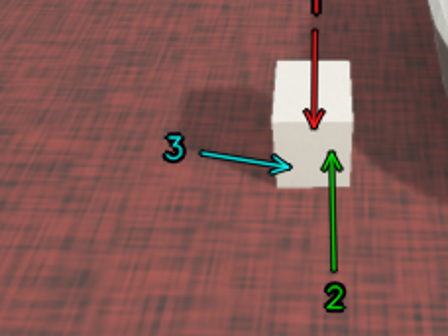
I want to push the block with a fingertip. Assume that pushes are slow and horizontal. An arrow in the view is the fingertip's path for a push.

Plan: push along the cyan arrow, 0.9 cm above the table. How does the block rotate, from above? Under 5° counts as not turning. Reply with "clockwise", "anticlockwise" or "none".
anticlockwise
